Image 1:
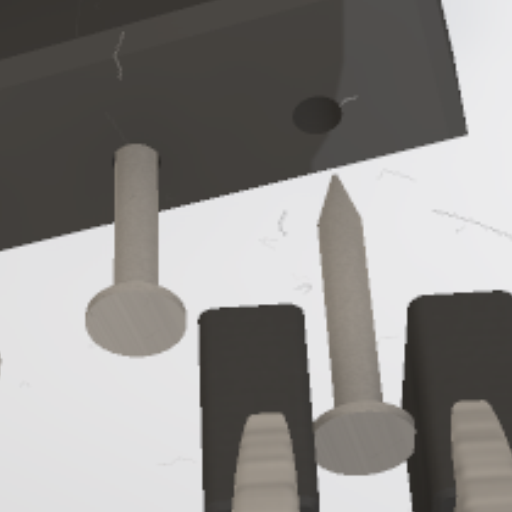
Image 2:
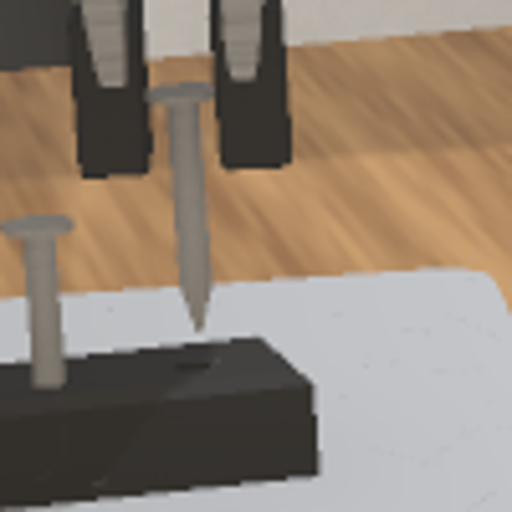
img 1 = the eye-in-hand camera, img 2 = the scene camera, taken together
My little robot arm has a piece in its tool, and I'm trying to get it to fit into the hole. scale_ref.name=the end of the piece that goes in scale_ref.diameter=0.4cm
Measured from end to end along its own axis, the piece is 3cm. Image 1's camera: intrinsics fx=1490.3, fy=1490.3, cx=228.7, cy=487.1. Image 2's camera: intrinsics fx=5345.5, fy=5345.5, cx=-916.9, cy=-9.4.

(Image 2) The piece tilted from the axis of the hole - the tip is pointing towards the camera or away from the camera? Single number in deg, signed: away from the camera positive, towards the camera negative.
0

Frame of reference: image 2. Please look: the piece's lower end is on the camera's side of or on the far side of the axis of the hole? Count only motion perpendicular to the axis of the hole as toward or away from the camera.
Camera's side

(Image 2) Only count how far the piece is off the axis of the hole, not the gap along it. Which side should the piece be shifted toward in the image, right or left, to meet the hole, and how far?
Left, 1.1 mm

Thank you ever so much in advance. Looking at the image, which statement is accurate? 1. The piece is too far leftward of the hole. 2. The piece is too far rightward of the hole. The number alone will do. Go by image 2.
2

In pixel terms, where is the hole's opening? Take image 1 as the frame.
(317, 115)

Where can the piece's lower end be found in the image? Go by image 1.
(334, 176)

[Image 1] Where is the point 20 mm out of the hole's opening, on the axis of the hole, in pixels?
(333, 279)

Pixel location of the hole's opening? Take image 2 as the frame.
(192, 366)

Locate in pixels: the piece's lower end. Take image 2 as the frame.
(199, 332)

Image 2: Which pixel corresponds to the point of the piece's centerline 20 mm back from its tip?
(187, 171)

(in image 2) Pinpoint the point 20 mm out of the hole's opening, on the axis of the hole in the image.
(180, 206)

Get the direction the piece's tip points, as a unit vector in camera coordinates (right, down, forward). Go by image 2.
[0.11, 0.98, 0.15]

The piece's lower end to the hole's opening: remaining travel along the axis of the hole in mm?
4.9 mm

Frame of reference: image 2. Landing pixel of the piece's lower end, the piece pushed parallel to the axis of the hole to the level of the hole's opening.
(202, 372)

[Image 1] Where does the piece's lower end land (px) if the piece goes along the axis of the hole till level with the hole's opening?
(330, 139)
